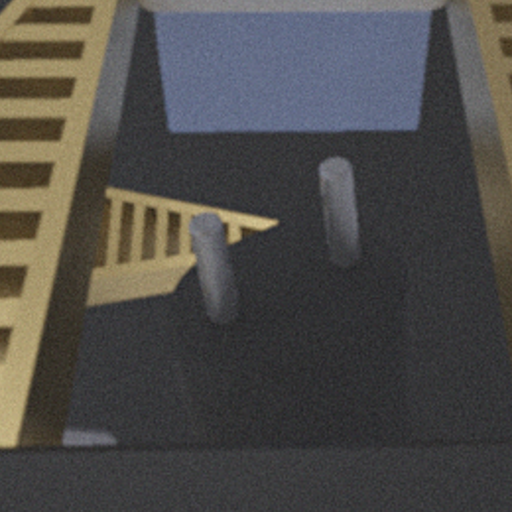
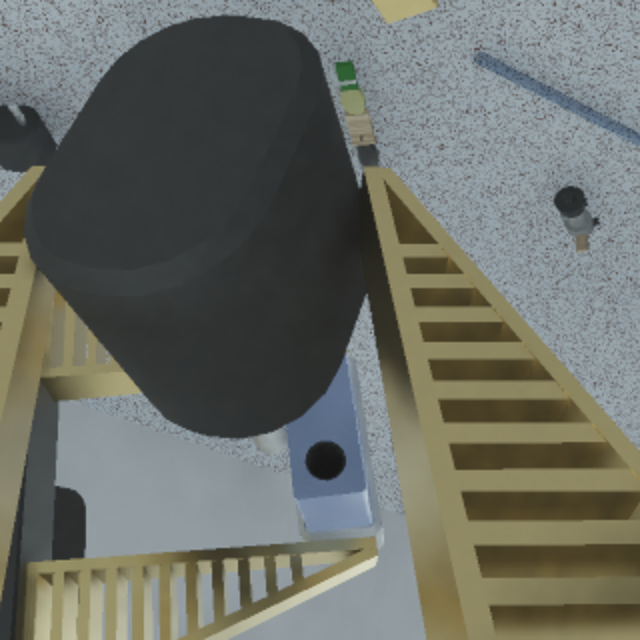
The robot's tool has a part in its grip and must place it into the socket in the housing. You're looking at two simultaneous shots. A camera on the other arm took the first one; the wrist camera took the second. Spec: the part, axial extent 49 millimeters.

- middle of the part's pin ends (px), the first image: (271,193)
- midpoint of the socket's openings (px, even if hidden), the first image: (293,98)
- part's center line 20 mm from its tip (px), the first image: (288,295)
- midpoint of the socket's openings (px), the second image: (317,400)
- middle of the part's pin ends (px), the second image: (297,377)
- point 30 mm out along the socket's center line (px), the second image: (294,308)
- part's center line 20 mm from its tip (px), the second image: (255,298)
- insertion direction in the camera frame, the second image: [0.18, 0.53, 0.83]
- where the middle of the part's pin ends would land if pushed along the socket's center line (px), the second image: (309,419)
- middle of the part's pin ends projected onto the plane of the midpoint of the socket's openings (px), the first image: (269,108)
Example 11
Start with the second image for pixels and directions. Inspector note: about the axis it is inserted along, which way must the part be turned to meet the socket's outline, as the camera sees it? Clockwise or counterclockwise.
counterclockwise
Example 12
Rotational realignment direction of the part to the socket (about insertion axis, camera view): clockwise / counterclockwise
counterclockwise
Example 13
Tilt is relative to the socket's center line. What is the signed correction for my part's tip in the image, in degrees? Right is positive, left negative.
-6°
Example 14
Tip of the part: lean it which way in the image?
Left
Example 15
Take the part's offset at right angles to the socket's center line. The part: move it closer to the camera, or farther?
Farther
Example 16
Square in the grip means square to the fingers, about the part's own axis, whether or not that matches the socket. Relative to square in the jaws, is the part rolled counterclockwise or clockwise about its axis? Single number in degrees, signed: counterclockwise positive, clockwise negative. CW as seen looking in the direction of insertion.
-24
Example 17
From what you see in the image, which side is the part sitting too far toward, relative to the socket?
The left
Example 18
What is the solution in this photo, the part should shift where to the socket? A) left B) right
B
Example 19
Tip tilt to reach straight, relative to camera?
7° away from the camera.
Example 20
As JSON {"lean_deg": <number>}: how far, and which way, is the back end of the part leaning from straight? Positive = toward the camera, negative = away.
{"lean_deg": -7}
